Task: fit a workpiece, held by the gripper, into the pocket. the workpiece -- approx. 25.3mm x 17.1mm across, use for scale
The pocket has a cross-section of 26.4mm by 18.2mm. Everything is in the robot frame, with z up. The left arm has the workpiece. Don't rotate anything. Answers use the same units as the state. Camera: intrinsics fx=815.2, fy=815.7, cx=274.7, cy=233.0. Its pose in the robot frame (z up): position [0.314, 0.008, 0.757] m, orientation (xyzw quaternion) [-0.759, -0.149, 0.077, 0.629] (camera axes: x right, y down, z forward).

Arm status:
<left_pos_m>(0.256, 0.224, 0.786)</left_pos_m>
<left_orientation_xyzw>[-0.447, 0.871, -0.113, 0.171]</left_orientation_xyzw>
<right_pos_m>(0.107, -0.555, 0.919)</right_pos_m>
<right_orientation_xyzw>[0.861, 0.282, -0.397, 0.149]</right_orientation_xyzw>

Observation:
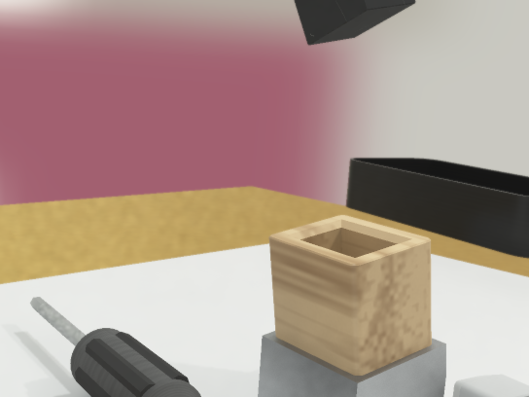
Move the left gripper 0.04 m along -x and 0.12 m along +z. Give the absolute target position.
(0.216, 0.224, 0.906)
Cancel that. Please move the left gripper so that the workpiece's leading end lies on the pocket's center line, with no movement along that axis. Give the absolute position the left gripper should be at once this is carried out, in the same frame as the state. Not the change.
(0.250, 0.226, 0.786)
